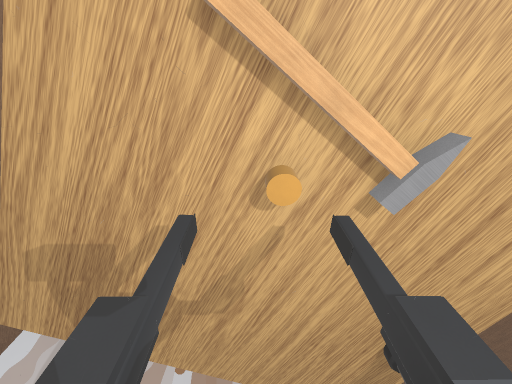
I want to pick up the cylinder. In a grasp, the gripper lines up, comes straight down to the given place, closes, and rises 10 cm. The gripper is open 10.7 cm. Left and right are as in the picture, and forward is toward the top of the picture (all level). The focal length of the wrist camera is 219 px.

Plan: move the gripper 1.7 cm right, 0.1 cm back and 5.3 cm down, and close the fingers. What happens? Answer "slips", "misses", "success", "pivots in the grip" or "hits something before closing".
success
